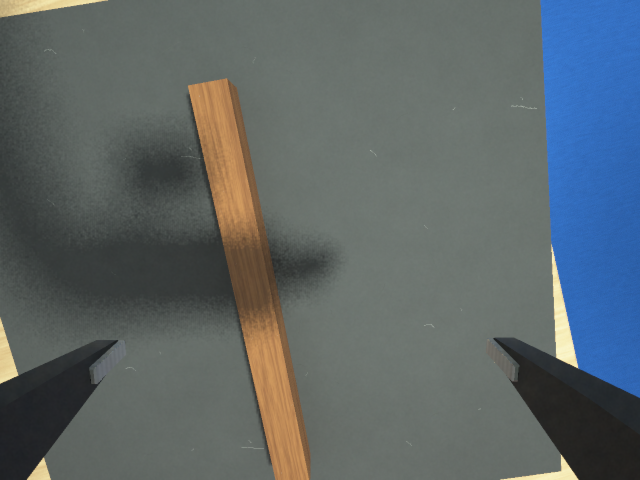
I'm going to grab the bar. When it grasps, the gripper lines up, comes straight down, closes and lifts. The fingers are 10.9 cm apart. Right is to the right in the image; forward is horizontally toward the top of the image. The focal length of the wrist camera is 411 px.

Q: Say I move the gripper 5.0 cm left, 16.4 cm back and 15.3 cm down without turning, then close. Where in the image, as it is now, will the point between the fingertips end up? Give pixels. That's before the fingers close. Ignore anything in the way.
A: (244, 463)

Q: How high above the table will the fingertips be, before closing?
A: 1.0 cm

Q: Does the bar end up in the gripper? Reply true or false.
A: true
